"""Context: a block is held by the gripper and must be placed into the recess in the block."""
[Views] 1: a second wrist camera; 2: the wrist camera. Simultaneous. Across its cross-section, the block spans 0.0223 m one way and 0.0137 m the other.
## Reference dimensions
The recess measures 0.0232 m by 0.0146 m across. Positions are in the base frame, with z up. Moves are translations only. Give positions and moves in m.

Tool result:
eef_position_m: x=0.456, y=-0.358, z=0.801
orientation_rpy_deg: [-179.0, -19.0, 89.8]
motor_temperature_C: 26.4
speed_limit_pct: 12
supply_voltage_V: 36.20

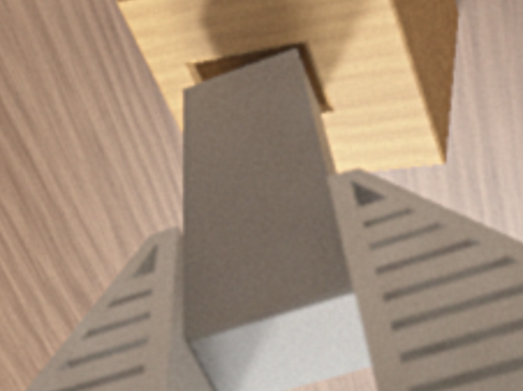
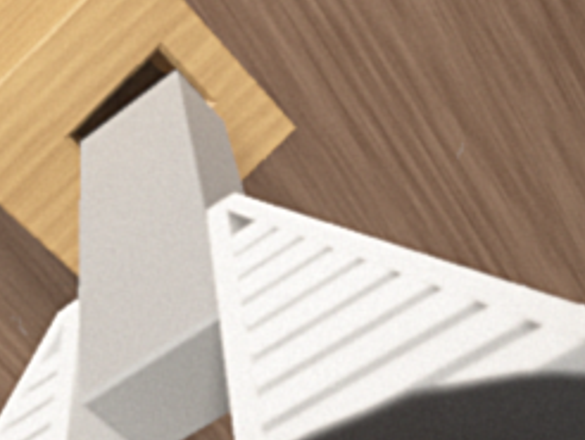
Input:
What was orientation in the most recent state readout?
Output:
[-179.0, -19.0, 89.8]
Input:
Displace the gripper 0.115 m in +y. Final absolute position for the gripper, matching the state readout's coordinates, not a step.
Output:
x=0.456, y=-0.243, z=0.801
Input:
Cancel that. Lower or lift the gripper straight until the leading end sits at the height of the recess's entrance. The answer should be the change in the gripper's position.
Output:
x=0.000, y=0.000, z=-0.005
